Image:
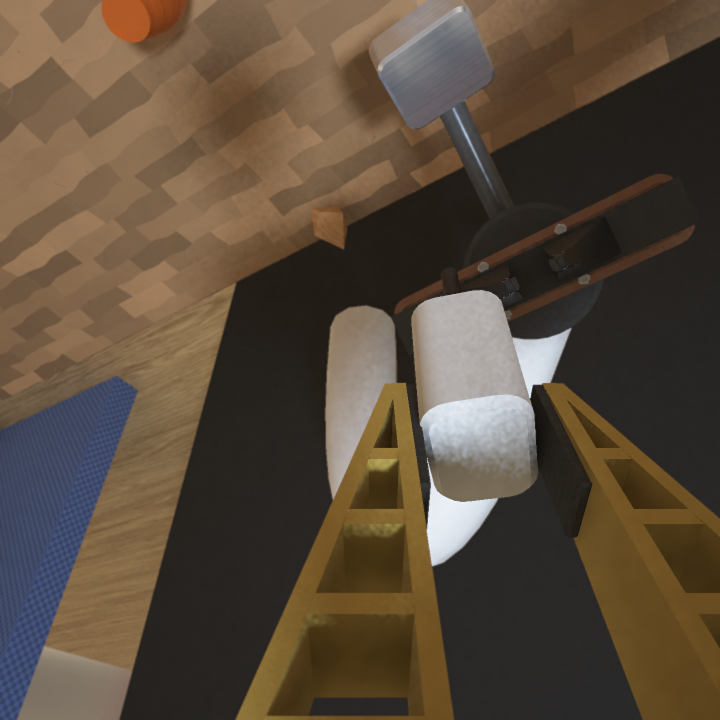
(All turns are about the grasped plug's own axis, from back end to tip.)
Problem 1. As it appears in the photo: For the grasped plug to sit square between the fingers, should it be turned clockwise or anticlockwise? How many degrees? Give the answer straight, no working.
clockwise, 14 degrees
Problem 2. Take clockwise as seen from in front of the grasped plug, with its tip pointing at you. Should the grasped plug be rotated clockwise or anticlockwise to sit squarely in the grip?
anticlockwise
